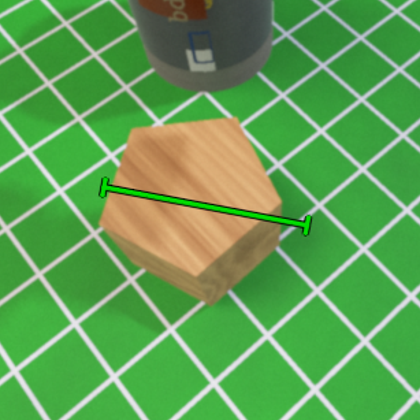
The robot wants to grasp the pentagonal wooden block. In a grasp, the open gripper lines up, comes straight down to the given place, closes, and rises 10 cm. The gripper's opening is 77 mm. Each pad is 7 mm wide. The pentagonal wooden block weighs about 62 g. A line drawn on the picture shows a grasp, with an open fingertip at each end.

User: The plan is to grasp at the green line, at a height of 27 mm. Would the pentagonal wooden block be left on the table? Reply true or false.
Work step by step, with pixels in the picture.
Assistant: Open fingertips: (103, 187) and (307, 225)
Way in: clear.
The fingers overlap it by 15 mm from their tips.
Width at the pads: 57 mm
Once gripped, the pads press on it head-on.
Weight: about 62 g
Center of mass: (198, 211), 4 mm horizontally from the middle of where it's gripped
The pads can hold that.
Answer: false
